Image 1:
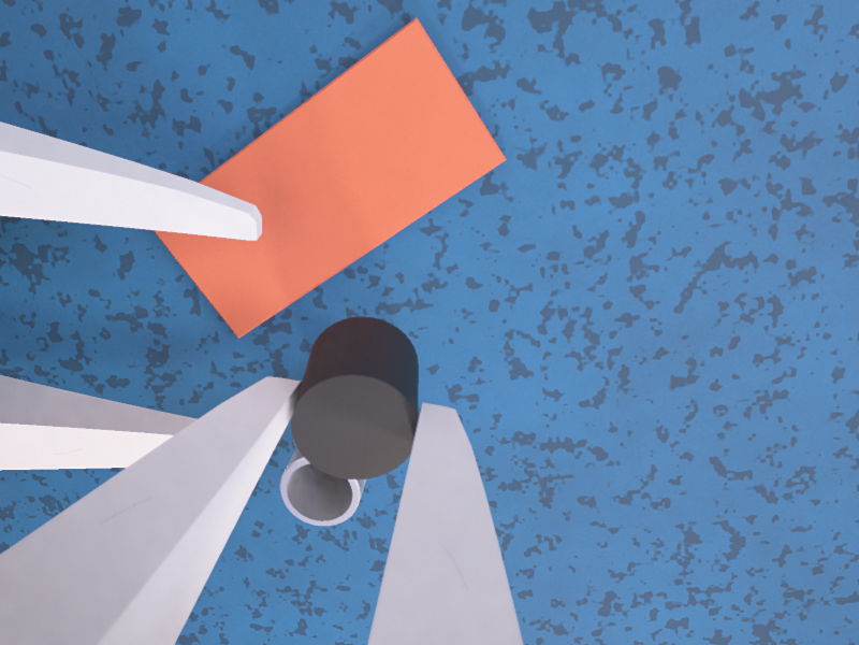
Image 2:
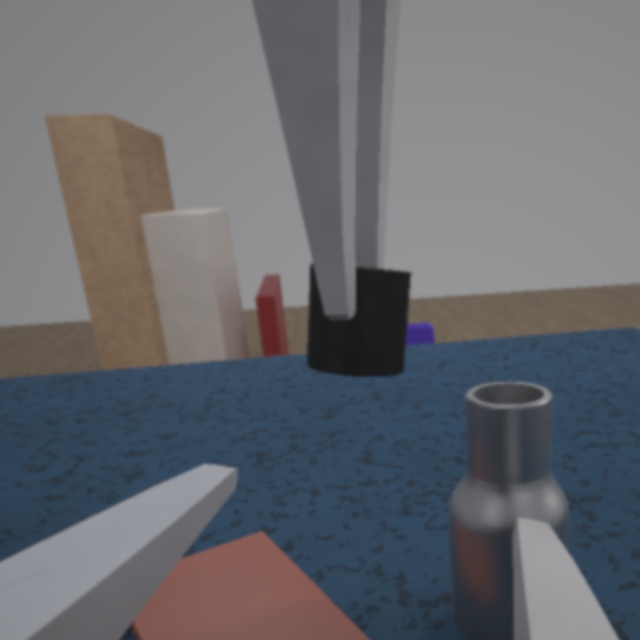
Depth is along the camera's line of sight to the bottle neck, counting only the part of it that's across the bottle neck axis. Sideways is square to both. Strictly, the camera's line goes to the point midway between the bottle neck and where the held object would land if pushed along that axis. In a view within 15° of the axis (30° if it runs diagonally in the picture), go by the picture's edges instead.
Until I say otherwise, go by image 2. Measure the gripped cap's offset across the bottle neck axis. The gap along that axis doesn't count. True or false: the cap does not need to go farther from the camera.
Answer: True

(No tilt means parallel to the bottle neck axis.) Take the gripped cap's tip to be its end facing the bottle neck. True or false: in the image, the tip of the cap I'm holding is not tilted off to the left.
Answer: False

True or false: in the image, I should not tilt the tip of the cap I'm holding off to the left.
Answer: True

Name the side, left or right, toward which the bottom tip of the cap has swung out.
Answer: left

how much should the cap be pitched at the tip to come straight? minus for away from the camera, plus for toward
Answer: -5.8°

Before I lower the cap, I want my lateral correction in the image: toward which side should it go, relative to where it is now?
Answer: The right.
